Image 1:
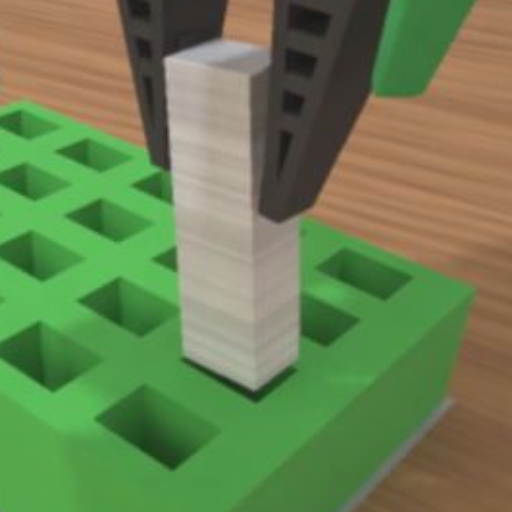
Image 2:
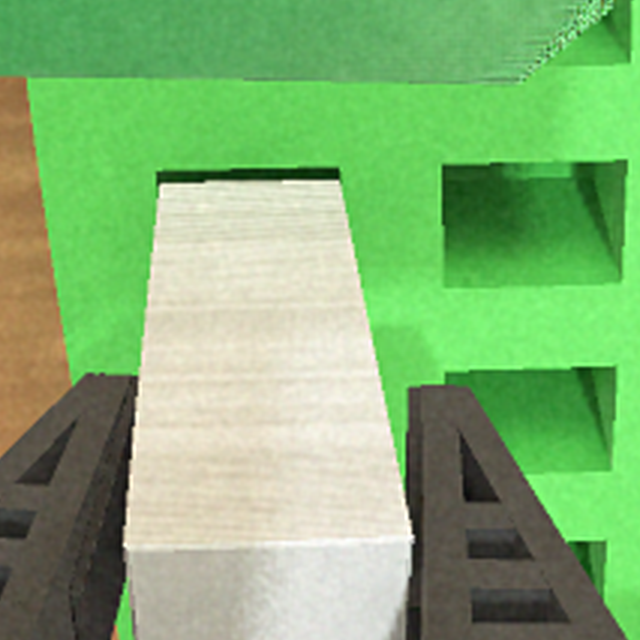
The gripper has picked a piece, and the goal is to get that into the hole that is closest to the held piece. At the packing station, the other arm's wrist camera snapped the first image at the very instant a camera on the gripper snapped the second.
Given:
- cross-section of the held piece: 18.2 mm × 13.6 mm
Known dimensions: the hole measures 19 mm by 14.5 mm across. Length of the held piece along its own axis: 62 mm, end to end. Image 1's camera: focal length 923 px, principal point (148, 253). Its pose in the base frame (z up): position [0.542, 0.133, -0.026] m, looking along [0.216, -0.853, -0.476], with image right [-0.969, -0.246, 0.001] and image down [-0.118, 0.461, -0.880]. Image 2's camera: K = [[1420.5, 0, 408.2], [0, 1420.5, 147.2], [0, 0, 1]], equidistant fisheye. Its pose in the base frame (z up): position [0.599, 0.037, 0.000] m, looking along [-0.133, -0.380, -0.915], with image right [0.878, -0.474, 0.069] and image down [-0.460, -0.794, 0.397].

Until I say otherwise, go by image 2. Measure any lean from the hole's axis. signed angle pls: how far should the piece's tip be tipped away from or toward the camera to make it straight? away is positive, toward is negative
-5°
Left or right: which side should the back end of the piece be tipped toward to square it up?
Left
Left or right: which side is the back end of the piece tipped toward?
Right
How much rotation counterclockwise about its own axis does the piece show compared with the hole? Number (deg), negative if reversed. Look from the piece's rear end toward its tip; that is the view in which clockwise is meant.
-3
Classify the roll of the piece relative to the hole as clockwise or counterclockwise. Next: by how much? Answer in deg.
Clockwise, 3°
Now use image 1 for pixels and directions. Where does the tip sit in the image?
(240, 358)
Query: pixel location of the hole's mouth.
(238, 365)
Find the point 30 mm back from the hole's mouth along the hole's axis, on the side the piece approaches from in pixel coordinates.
(256, 234)
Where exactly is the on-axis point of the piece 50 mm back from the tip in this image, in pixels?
(233, 120)
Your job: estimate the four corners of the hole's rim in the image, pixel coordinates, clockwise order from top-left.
(178, 359), (222, 330), (298, 370), (256, 404)
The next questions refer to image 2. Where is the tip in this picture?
(251, 241)
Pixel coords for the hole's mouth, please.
(252, 232)
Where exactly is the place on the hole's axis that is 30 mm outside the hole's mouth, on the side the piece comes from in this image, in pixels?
(217, 390)
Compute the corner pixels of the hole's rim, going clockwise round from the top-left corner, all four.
(155, 170), (340, 166), (346, 291), (169, 293)
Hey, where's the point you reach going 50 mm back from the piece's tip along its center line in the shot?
(265, 525)
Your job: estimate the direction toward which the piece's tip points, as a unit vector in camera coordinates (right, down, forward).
[-0.12, -0.35, 0.93]
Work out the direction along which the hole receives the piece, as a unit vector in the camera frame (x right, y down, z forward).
[0.00, -0.40, 0.92]
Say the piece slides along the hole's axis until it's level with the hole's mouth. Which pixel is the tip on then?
(252, 235)
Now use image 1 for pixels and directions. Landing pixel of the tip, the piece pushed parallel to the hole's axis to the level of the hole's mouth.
(239, 364)
